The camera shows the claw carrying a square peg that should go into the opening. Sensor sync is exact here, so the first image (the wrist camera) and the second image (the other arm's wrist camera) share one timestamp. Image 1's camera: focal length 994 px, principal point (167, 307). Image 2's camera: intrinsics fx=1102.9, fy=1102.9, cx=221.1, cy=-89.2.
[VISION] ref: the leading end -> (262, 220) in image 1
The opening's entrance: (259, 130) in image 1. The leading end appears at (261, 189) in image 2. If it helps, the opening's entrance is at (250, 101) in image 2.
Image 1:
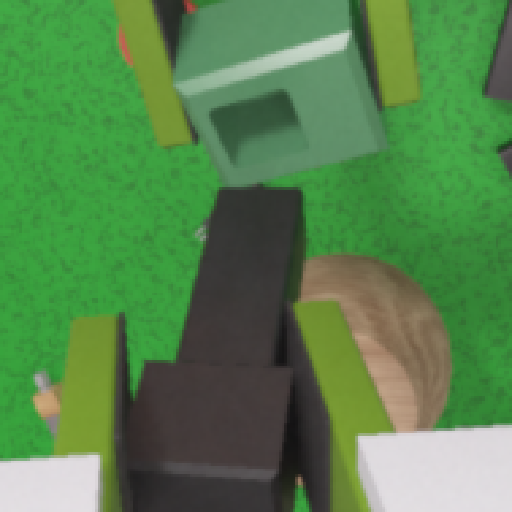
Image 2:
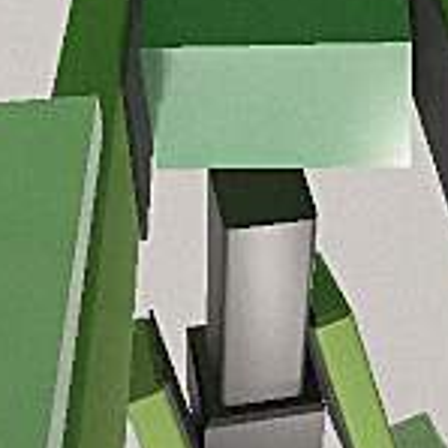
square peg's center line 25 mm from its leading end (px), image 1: (242, 322)
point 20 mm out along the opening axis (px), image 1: (258, 204)
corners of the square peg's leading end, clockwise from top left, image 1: (216, 186), (303, 187), (307, 253), (225, 251)
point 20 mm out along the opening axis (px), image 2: (260, 191)
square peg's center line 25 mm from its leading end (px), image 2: (256, 297)
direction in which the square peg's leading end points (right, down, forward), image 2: [0.02, -0.86, -0.51]
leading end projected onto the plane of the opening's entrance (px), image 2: (251, 90)
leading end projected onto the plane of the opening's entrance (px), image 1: (263, 138)

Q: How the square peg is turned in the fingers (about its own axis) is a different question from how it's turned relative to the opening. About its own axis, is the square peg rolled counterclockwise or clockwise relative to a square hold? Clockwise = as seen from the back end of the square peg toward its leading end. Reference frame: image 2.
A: counterclockwise

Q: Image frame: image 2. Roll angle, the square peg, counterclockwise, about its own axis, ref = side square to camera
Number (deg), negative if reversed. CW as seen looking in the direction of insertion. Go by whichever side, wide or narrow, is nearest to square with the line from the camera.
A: -14

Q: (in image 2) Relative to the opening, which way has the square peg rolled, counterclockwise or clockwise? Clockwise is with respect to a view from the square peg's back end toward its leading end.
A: clockwise

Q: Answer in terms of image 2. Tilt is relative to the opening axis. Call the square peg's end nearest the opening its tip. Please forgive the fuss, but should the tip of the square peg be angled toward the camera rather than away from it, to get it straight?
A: Yes

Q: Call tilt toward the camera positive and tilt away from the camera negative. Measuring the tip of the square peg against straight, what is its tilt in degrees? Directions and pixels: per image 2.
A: -5°

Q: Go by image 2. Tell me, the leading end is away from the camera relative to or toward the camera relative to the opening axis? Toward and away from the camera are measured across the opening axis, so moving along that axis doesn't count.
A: away

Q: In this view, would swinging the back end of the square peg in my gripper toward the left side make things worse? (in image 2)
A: Yes

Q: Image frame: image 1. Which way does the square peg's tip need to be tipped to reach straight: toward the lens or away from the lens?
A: Toward the lens, by 4°.
